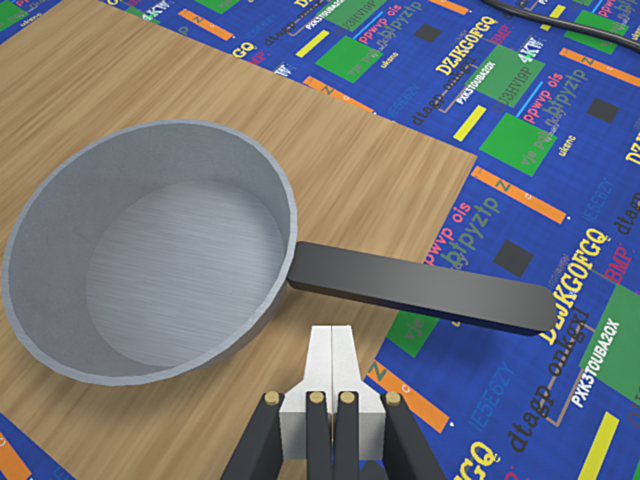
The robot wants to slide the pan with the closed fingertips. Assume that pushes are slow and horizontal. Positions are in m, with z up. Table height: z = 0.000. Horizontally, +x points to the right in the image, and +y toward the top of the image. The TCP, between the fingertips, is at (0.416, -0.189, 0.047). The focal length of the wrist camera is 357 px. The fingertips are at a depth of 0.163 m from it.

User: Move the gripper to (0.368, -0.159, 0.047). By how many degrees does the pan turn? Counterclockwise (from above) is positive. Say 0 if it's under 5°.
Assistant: 0
